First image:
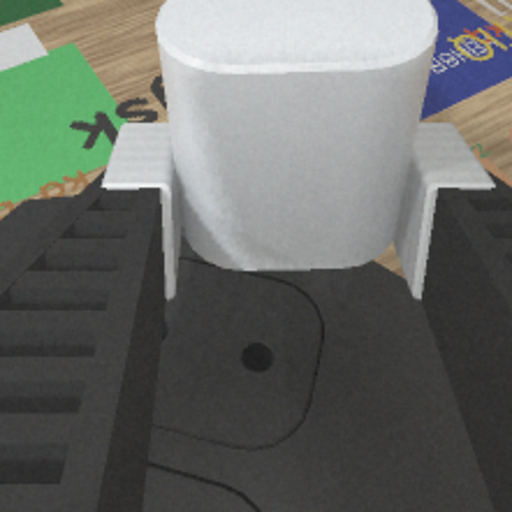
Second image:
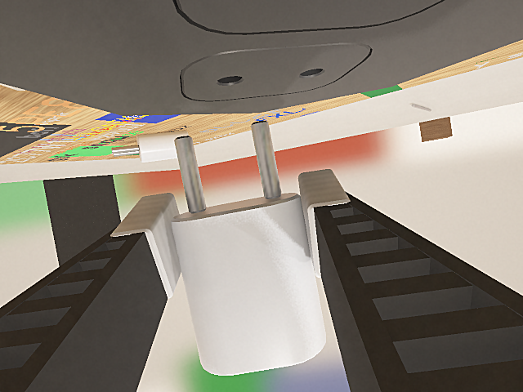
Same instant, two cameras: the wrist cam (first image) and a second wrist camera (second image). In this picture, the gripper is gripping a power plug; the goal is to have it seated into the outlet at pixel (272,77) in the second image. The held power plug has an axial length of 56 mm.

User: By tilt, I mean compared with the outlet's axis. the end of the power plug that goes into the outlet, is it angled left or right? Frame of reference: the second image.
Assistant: left
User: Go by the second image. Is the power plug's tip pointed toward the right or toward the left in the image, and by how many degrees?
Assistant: Toward the left, 2°
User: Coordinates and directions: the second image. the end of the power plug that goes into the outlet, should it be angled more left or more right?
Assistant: right
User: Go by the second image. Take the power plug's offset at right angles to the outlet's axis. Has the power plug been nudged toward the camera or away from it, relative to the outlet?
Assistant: Away from it
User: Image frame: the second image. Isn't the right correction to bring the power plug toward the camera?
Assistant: Yes
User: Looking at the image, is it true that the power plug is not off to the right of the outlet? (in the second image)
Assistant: Yes
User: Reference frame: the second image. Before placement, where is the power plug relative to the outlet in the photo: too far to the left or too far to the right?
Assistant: It's too far to the left.
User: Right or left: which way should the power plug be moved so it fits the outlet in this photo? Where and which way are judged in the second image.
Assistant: right
